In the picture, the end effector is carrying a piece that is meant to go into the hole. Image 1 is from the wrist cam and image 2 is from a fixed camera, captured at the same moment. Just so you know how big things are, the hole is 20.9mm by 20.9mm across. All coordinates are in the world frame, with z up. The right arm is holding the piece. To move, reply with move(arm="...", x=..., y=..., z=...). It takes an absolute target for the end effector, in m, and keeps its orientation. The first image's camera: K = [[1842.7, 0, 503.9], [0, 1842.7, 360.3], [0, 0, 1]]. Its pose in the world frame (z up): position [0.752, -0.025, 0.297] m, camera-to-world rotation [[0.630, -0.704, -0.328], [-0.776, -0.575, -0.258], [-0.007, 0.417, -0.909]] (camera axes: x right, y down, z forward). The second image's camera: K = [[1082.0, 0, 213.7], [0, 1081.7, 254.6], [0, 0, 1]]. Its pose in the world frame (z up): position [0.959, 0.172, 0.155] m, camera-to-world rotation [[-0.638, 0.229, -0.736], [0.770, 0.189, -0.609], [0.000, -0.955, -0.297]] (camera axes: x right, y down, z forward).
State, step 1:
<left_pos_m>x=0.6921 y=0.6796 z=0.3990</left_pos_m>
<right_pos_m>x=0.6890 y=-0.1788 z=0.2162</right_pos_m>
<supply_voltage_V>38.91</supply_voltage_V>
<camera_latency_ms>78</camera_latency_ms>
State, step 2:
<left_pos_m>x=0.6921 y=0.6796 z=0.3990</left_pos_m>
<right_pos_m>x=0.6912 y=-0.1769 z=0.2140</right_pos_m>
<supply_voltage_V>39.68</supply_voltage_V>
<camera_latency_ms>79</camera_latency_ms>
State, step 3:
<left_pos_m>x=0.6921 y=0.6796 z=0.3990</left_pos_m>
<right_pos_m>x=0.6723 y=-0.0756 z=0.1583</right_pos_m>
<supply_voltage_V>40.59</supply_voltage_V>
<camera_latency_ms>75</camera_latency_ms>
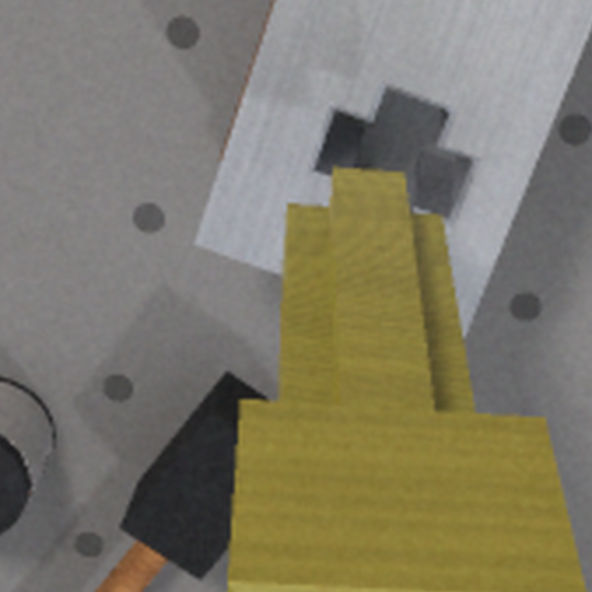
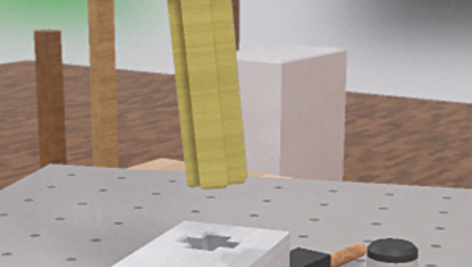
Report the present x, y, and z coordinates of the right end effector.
x=0.6723 y=-0.0756 z=0.1583
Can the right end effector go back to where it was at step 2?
move(arm="right", x=0.6912, y=-0.1769, z=0.2140)
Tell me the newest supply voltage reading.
40.59 V
